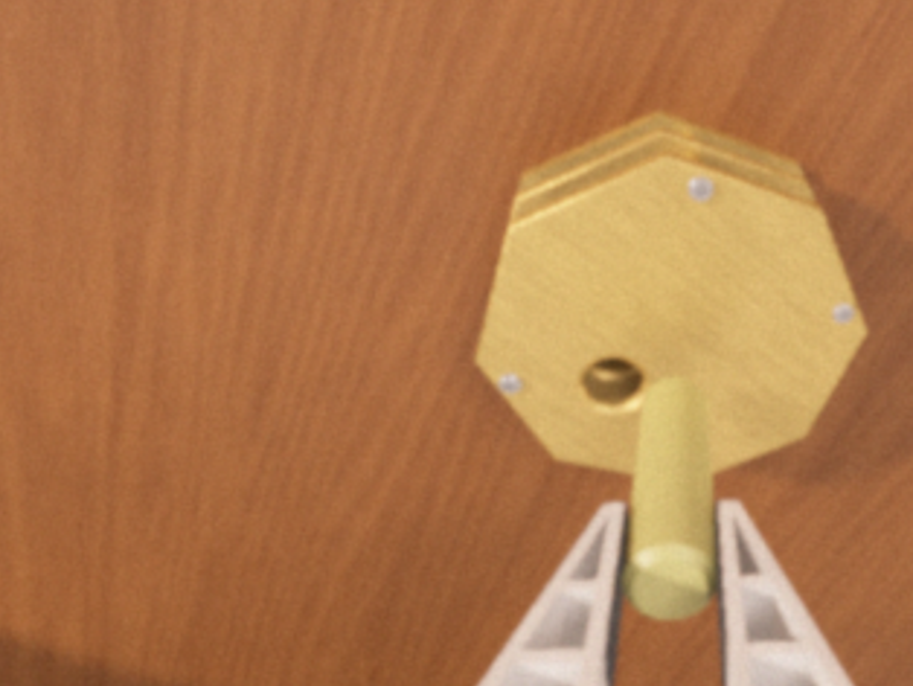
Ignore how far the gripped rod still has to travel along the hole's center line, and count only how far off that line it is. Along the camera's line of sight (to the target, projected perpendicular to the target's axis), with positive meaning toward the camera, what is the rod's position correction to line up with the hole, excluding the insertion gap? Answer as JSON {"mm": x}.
{"mm": -3}

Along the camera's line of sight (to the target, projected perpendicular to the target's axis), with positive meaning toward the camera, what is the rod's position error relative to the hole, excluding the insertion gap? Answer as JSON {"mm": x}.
{"mm": 3}

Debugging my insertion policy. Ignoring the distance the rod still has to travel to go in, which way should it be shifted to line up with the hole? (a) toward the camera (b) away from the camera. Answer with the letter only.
b

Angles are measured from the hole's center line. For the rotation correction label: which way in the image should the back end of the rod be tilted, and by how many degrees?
Right, 4°

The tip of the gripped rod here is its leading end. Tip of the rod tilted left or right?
Right

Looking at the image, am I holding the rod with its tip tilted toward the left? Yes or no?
No

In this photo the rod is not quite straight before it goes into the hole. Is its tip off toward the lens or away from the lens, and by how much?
Away from the lens, 13°

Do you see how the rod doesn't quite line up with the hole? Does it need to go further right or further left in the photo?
It needs to go further left.
